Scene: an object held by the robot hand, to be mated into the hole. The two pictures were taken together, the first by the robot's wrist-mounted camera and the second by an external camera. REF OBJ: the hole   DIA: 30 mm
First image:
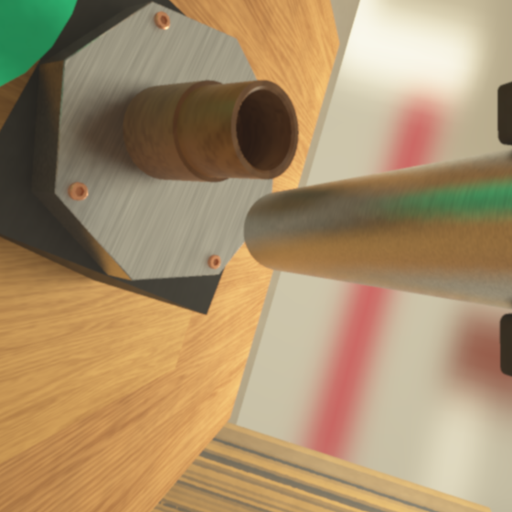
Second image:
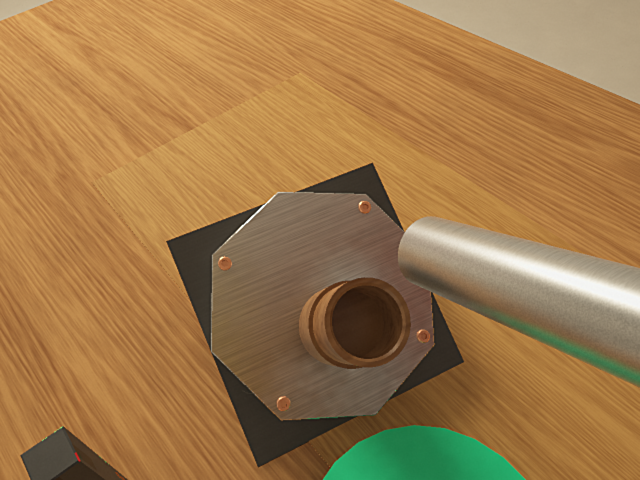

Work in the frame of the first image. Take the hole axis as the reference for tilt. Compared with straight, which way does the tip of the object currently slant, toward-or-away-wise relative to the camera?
Away from the camera

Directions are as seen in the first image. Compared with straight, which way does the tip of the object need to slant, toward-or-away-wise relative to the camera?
Toward the camera
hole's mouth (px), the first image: [267, 130]
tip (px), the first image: [281, 231]
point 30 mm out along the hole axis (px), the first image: [333, 128]
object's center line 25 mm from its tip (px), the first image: [311, 230]
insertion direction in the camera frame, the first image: [-0.82, -0.08, 0.56]
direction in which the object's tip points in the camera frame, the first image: [-0.49, 0.02, 0.87]
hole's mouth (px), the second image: [368, 321]
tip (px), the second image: [427, 251]
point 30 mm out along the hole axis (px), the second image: [391, 318]
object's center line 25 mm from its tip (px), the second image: [468, 265]
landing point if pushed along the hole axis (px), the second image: [420, 254]
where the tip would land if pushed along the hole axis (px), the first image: [264, 229]

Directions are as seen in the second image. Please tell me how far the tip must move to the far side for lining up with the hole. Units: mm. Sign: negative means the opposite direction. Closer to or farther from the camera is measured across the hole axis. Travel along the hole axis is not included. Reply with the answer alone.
-30.9
